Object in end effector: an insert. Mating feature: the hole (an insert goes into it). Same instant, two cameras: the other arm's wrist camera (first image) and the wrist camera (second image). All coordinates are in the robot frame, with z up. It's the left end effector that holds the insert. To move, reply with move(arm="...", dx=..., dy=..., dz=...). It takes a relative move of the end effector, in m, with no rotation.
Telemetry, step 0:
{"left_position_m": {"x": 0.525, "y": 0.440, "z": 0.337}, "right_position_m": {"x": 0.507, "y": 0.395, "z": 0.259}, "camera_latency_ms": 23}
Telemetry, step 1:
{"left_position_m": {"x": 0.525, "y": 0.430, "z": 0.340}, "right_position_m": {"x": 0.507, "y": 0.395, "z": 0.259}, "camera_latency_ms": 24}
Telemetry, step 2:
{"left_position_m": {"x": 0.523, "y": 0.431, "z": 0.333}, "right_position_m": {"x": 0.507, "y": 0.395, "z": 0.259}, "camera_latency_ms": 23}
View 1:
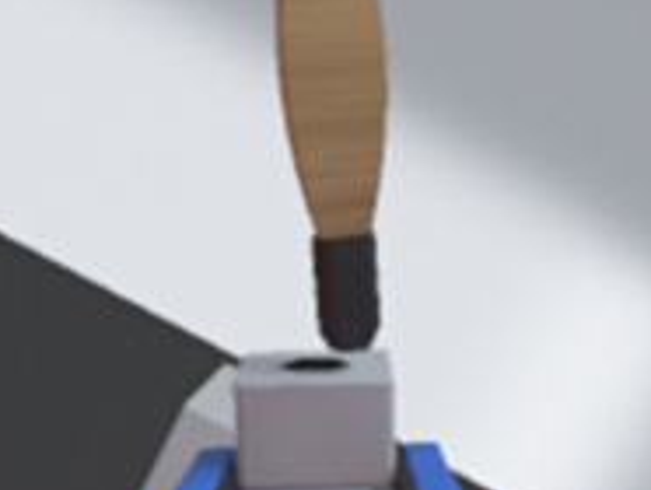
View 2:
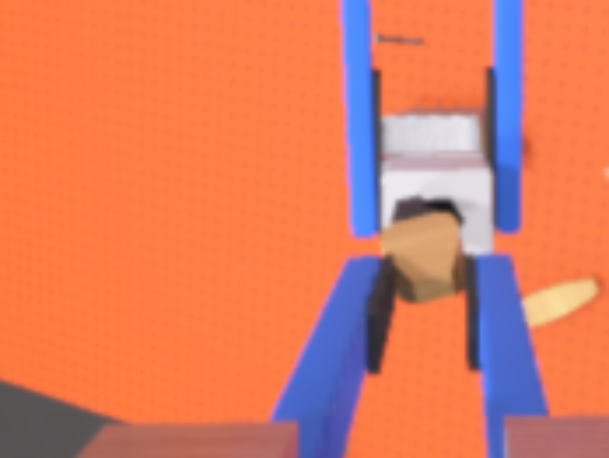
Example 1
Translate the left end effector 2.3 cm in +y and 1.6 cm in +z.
move(arm="left", dx=0.000, dy=0.023, dz=0.016)
